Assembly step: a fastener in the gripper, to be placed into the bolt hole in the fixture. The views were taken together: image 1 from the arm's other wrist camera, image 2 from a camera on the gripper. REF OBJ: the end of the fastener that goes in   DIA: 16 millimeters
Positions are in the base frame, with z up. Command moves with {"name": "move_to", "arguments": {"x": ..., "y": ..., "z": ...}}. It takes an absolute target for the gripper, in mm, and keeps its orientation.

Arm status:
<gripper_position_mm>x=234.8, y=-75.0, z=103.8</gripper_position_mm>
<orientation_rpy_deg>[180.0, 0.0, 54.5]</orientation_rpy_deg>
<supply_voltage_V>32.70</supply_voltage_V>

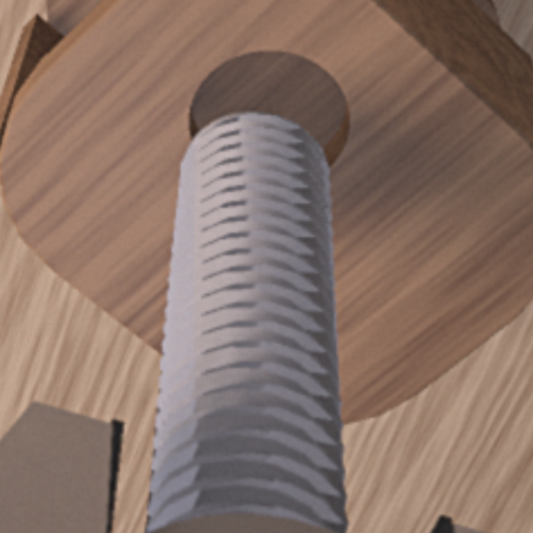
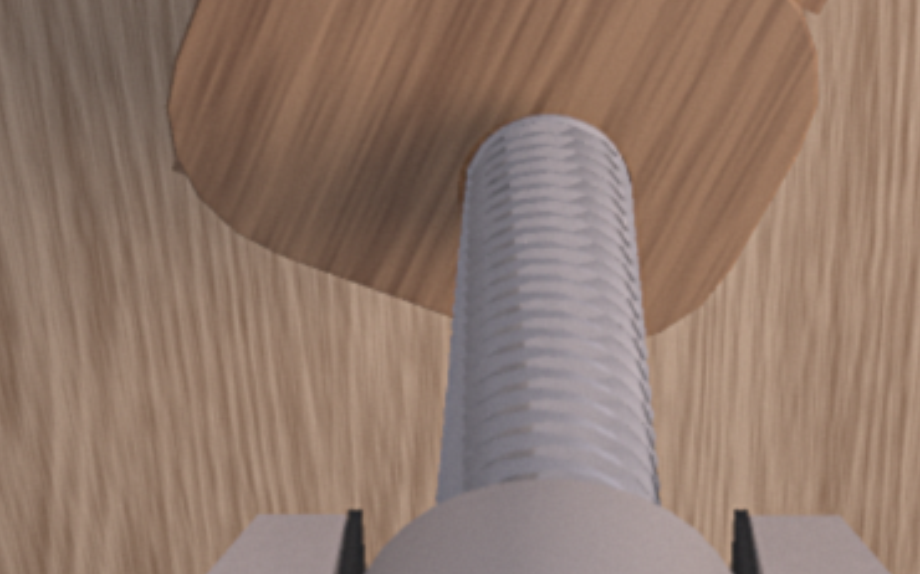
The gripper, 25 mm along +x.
{"name": "move_to", "arguments": {"x": 259.8, "y": -75.0, "z": 103.8}}

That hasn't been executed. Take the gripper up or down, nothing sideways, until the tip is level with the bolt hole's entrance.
{"name": "move_to", "arguments": {"x": 234.8, "y": -75.0, "z": 99.2}}
